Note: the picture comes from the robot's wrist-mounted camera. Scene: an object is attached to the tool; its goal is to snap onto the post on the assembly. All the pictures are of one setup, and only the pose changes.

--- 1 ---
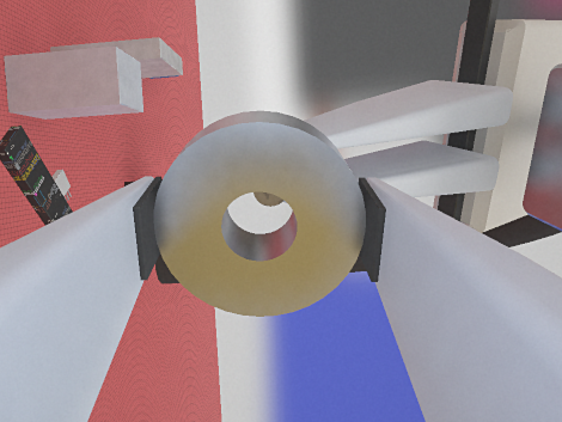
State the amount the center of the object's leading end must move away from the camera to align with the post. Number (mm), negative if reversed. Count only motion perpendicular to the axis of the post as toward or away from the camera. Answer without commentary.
0.3

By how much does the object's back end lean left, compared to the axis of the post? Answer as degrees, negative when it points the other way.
0.2

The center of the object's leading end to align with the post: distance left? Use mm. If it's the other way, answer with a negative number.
-2.8

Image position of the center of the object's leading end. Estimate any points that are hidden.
(260, 203)

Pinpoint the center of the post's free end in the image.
(270, 190)

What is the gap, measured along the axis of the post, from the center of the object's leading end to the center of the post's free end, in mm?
10.9

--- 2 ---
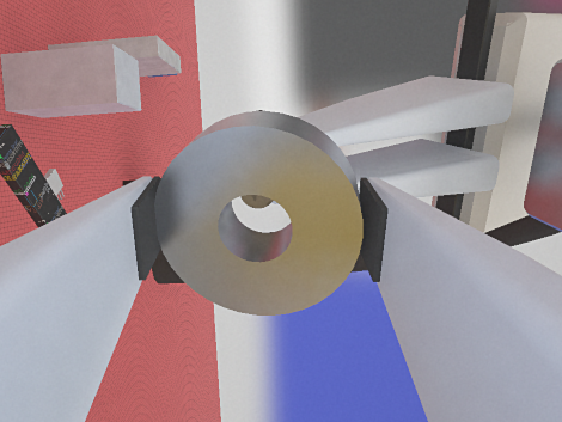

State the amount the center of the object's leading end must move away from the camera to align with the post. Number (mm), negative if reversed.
-1.5

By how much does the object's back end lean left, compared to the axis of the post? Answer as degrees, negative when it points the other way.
8.2

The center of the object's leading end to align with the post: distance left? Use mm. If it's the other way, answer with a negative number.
1.7

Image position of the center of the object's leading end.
(264, 203)

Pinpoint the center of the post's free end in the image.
(257, 191)

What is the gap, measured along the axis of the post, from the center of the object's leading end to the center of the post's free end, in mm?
4.3
